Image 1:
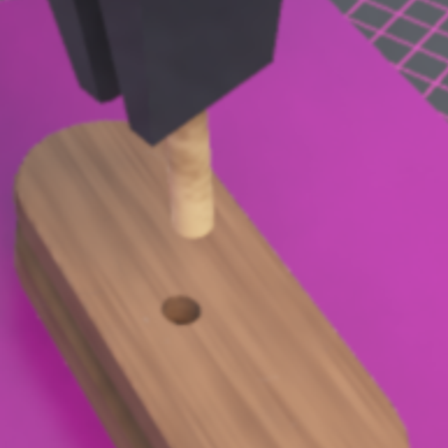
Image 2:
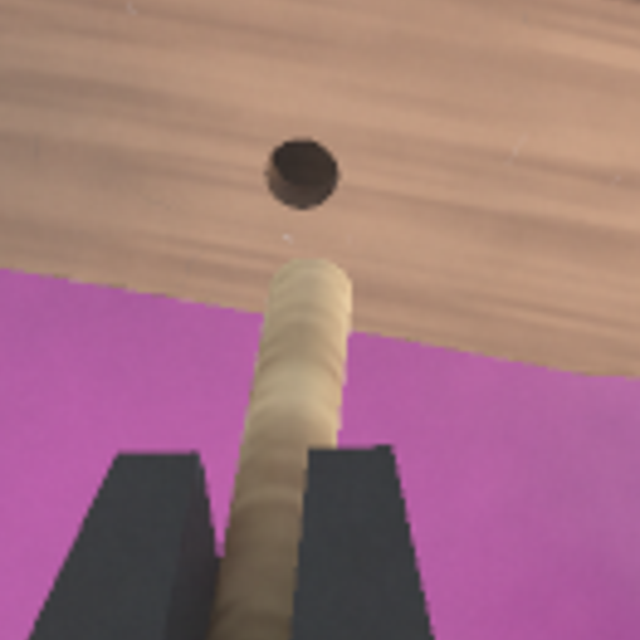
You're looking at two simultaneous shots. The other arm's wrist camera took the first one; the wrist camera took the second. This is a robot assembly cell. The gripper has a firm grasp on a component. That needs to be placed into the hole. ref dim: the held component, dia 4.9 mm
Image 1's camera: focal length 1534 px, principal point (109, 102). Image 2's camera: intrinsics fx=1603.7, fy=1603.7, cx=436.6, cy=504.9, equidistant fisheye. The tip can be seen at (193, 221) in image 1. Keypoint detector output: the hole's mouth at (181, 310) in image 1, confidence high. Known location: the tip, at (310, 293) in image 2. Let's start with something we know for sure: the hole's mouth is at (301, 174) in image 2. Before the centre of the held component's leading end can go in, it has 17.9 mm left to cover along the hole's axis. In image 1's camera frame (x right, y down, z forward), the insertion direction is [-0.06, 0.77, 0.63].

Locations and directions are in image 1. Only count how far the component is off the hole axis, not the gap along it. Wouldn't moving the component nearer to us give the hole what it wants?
No
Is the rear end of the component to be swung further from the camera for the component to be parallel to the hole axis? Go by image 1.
Yes
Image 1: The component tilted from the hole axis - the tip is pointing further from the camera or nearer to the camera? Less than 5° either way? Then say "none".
Further
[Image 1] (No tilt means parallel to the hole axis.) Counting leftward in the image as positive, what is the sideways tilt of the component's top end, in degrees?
8°
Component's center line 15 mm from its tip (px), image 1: (186, 133)
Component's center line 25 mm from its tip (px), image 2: (270, 578)
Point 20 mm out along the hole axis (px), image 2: (272, 276)
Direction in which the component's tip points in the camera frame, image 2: [0.01, -0.63, 0.77]
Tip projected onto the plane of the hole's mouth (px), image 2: (330, 199)
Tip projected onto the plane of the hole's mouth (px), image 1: (179, 325)
